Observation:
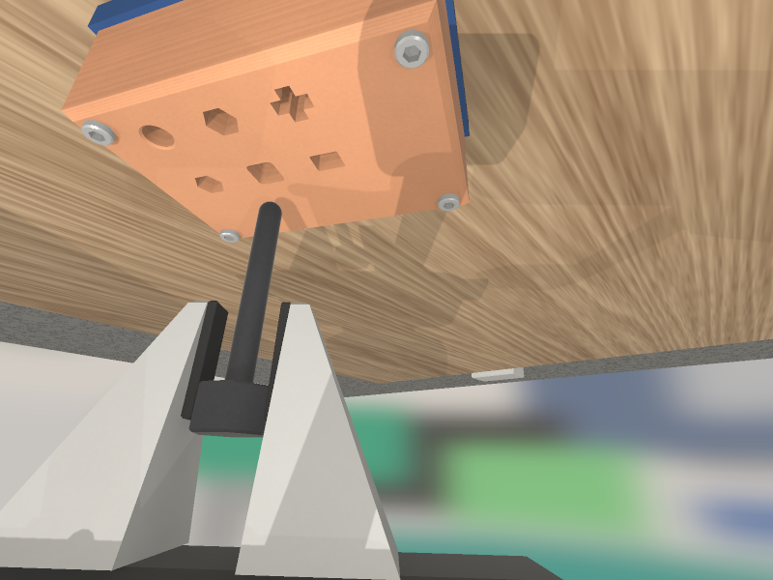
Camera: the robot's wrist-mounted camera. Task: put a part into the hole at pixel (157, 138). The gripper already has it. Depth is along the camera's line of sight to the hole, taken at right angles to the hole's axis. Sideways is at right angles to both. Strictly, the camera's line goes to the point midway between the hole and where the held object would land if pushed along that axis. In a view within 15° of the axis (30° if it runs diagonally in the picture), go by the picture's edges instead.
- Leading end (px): (272, 204)
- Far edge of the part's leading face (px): (270, 206)
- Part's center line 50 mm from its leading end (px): (237, 390)
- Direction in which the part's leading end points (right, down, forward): [0.02, -0.91, 0.42]
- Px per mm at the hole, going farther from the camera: 2.7
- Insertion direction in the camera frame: [0.02, -0.92, 0.39]
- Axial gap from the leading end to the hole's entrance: 5.7 mm
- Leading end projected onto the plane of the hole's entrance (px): (274, 186)

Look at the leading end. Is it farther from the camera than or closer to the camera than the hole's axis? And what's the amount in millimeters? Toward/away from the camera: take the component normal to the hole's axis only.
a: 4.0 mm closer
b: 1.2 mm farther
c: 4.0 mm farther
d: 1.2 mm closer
c

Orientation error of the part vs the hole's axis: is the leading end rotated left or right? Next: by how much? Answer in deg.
Right, 1°

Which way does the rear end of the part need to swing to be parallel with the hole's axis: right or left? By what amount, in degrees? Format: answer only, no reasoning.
Right, 1°

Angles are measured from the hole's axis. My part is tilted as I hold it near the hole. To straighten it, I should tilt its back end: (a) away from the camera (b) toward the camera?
a

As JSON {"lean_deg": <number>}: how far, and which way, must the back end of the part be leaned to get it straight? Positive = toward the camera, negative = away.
{"lean_deg": -2}
